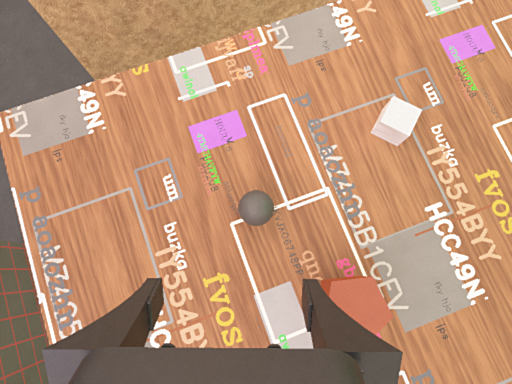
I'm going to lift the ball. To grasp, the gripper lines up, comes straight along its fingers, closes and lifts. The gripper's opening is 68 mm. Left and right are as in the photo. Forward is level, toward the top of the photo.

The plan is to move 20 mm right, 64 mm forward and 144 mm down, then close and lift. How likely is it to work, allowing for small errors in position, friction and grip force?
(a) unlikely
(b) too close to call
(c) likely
c

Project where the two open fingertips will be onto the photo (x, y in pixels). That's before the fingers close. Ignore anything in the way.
(227, 208) and (301, 209)

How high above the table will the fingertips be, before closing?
17 mm

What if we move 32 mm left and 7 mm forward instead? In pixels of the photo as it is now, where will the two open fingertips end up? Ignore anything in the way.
(99, 275) and (236, 276)

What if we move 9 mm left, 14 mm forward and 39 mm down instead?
(164, 262) and (277, 263)

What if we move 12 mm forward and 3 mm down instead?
(166, 266) and (300, 267)

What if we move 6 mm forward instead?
(164, 278) and (301, 279)

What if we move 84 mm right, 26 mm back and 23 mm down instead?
(326, 338) and (451, 339)

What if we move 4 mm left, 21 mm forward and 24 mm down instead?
(167, 249) and (287, 250)

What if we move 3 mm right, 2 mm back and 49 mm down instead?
(187, 288) and (296, 289)

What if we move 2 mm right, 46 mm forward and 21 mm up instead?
(162, 189) and (310, 190)
